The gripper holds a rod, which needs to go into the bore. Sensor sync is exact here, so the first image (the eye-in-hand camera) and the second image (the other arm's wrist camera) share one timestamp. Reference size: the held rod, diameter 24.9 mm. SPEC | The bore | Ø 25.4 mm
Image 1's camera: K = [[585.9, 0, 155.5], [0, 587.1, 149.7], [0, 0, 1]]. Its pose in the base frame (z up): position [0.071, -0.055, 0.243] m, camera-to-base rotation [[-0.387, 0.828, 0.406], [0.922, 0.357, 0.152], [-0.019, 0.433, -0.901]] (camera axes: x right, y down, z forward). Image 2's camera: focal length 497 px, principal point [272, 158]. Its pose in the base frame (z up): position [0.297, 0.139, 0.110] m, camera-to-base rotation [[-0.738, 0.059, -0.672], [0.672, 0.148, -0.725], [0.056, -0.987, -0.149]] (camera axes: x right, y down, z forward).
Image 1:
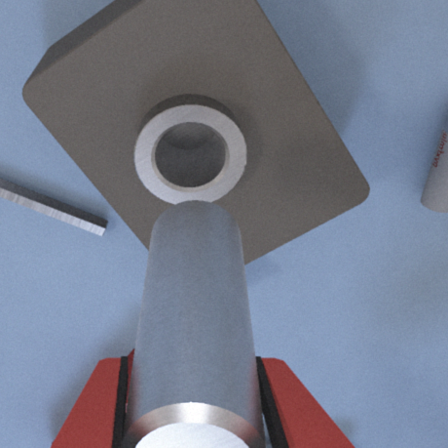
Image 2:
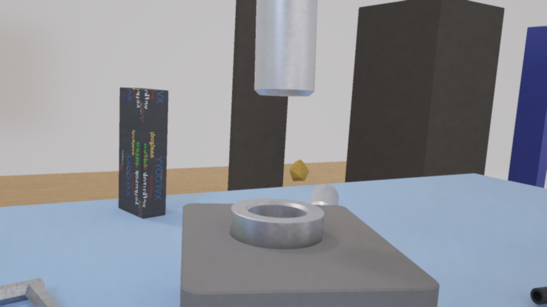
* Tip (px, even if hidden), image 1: [195, 236]
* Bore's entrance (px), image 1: [190, 158]
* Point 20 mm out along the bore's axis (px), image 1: [192, 185]
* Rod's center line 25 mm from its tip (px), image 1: [195, 291]
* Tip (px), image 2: [284, 95]
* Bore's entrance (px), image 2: [277, 209]
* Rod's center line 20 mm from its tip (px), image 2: [285, 46]
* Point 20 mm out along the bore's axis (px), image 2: [280, 163]
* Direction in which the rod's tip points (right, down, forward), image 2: [-0.03, 1.00, 0.09]
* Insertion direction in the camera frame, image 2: [-0.06, 0.99, 0.15]
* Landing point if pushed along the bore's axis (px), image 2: [277, 209]
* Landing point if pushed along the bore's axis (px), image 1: [190, 158]
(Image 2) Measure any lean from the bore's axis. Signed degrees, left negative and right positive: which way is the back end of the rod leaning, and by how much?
-2°
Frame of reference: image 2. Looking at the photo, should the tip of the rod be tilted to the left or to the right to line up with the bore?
To the left.
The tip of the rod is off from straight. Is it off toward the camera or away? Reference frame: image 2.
toward
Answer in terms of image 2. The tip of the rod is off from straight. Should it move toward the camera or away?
away
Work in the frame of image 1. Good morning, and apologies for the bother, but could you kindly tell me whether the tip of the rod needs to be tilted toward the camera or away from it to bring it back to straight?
Toward
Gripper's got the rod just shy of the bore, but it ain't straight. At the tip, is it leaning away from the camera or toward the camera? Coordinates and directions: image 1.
Away
